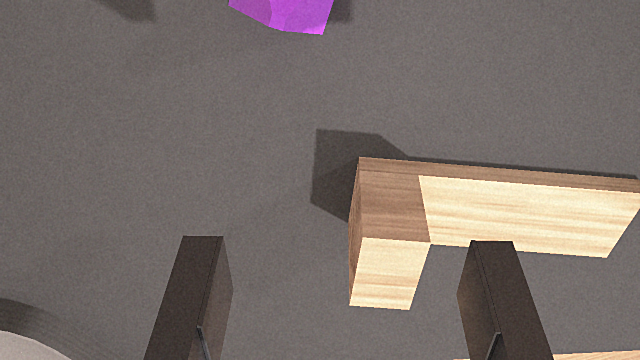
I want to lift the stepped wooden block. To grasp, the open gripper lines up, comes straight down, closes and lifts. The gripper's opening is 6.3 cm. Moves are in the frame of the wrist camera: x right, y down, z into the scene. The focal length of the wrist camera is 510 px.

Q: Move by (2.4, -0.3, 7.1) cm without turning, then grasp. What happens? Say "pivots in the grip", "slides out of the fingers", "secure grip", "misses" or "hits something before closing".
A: secure grip
